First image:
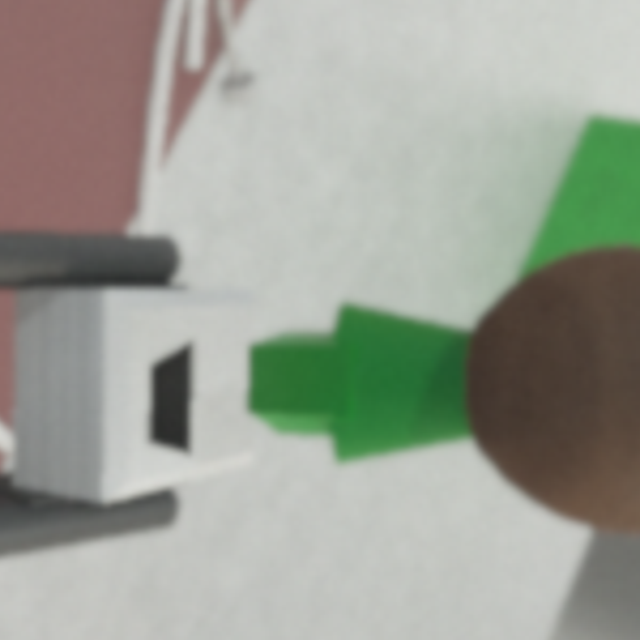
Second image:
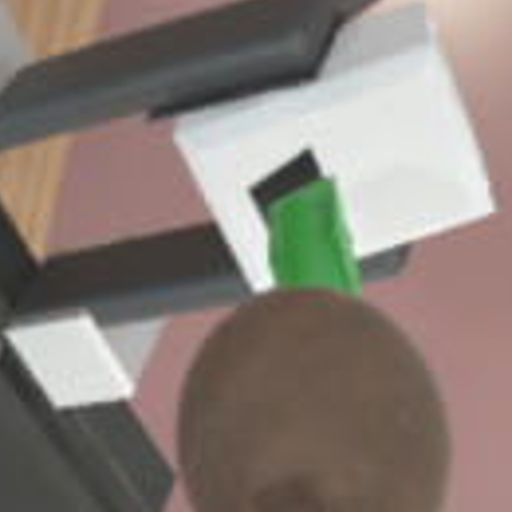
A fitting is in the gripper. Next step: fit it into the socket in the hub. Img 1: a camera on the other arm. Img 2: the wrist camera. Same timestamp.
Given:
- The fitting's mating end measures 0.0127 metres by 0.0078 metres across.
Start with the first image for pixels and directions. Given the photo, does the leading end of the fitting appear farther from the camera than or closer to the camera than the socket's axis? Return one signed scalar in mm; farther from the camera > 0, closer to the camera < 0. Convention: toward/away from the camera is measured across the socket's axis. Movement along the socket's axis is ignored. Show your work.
The first image: tip at (262, 380), socket at (171, 401)
The second image: tip at (312, 226), socket at (297, 207)
Let g be the gap along the axis, d the offset away from the first image's camera, and s the offset downward in the first image
s ≈ -3.5 mm
In the first image it looks 10.6 mm out along the axis: 0.82 g + 0.57 d + 0.01 s = 10.6
In the second image it looks 1.9 mm across the axis (right is positive): 0.96 d + 0.27 s = 1.9
Solving: g = 10.9 mm, d = 3.0 mm
Answer: 3.0

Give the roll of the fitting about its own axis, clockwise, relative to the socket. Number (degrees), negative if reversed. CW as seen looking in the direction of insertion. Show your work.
Across its tip, its midline runs from (260, 429) to (264, 331)
Matched to the socket, that would run from (264, 429) to (260, 331)
So it's rolled about 9° clockwise
Answer: 9

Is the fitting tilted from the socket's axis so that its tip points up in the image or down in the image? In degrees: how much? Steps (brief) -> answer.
Tip at (262, 380)
30 mm back along its center line: (521, 385)
If it were straight, that would be at (520, 400)
The difference has a component of 15.5 px up in the image
At about 9.8 px/mm, that's 15.5 / 9.8 = 1.6 mm
Its tail end leans asin(1.6 / 30) = 3° that way, so its tip points down in the image
Answer: 3 deg down

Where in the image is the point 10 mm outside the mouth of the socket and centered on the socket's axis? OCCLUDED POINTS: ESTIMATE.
(240, 407)

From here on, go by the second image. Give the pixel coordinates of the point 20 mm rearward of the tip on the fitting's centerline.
(313, 323)

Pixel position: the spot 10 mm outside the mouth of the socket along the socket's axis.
(296, 252)

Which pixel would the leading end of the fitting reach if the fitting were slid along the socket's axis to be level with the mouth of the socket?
(313, 178)

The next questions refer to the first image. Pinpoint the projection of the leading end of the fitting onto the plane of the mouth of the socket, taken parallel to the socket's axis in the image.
(186, 374)
